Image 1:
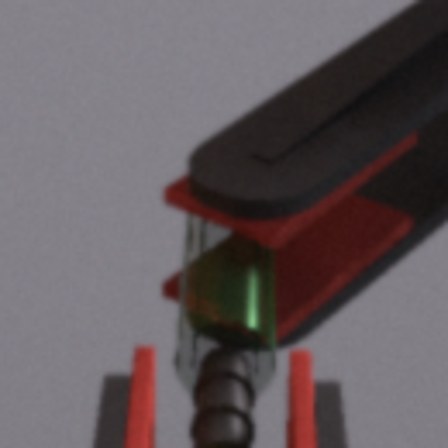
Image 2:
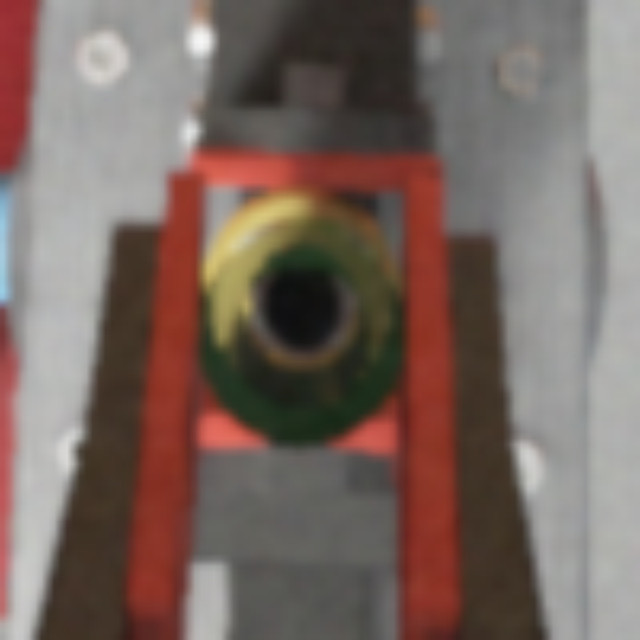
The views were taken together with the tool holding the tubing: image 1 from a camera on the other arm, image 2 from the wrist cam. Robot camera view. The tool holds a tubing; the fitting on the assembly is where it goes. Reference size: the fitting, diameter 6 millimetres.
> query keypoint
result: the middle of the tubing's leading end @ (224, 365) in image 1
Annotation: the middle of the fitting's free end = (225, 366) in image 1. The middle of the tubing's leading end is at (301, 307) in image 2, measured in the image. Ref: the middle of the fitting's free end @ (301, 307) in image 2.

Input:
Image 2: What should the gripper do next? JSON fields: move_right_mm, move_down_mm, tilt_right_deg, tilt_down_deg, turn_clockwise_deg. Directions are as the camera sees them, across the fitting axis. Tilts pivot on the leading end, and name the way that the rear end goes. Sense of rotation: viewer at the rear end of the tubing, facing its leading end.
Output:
{"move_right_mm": 0.0, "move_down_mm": 0.0, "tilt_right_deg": 0, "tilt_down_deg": 0, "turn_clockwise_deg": 0}

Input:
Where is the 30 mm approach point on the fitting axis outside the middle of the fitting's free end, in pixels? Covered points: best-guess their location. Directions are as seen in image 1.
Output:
(230, 204)

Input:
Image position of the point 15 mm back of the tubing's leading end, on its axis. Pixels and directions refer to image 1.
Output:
(228, 277)

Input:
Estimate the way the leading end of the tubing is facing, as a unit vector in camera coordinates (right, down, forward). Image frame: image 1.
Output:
[-0.03, 0.31, -0.95]

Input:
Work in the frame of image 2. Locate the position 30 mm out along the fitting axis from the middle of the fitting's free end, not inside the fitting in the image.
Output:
(302, 338)

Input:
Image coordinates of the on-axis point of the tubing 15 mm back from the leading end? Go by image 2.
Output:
(301, 321)

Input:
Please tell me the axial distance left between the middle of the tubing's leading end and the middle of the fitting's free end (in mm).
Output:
0.2

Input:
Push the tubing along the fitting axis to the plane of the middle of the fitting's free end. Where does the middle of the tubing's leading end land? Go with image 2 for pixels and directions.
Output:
(301, 307)

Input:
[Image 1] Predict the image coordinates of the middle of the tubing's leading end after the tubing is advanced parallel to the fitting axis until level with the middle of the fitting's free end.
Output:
(224, 366)
